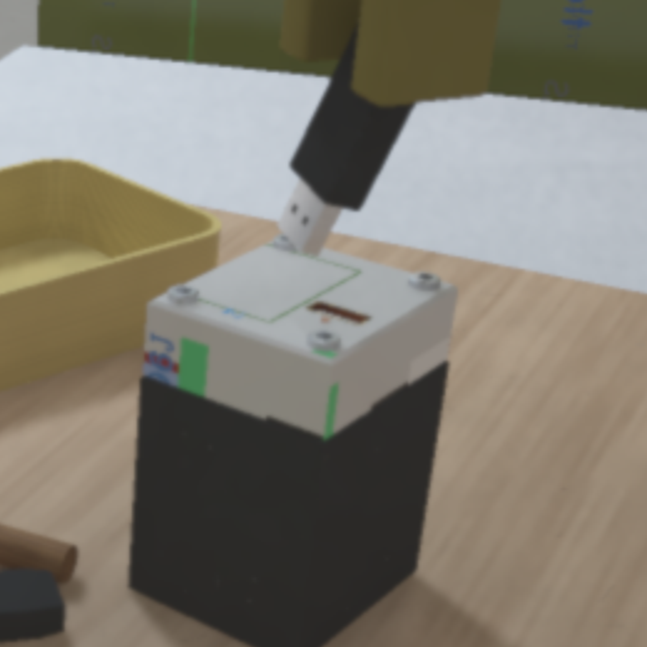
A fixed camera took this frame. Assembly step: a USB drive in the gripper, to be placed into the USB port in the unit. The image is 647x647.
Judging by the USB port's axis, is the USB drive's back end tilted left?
no

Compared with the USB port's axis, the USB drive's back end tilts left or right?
right

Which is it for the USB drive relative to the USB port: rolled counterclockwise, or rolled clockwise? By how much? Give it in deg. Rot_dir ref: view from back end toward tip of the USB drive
clockwise, 32.1°

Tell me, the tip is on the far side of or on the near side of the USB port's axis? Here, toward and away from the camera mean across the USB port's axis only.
near side

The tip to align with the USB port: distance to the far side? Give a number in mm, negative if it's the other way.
13

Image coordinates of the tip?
(296, 241)

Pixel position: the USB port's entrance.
(338, 313)

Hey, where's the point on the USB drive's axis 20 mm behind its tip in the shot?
(341, 153)

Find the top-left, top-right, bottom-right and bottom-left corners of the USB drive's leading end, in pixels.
(275, 225), (293, 229), (318, 257), (299, 253)

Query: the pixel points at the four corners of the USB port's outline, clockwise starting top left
(306, 308), (319, 301), (371, 317), (358, 324)

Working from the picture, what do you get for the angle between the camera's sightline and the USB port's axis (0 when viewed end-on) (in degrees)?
66.5°

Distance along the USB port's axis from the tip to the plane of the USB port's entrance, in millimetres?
21 mm

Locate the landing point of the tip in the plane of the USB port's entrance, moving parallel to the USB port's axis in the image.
(287, 334)

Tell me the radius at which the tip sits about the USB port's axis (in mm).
17 mm
